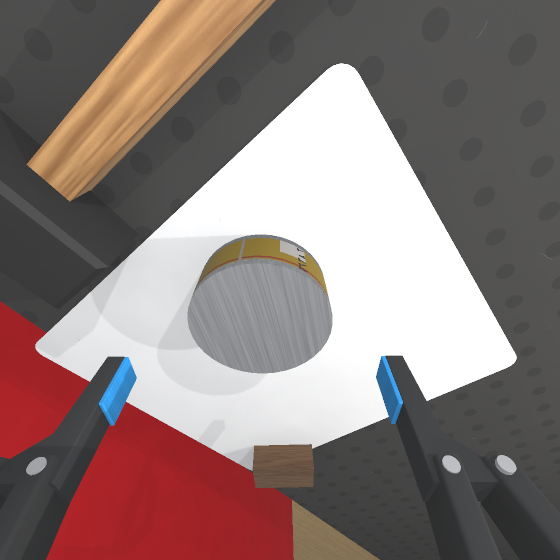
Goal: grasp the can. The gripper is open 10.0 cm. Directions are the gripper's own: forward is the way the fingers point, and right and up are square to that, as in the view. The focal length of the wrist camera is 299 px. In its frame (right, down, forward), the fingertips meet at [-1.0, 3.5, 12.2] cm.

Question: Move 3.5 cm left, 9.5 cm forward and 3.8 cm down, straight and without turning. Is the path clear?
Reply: No.

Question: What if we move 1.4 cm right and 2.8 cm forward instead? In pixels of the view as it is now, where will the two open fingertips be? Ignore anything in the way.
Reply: [184, 322] and [390, 321]

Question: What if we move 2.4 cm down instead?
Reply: [147, 403] and [368, 402]
